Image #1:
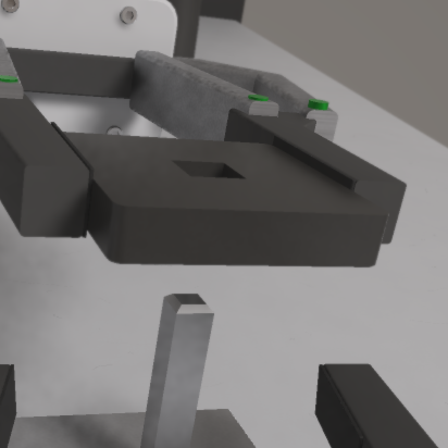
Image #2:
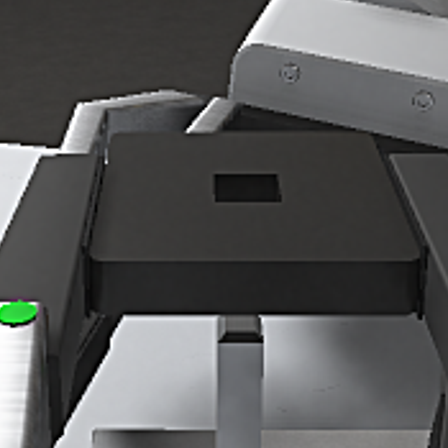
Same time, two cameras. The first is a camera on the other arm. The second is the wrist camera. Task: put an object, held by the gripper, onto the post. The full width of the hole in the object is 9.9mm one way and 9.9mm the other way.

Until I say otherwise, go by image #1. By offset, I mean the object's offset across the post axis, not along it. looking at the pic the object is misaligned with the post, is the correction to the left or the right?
to the right
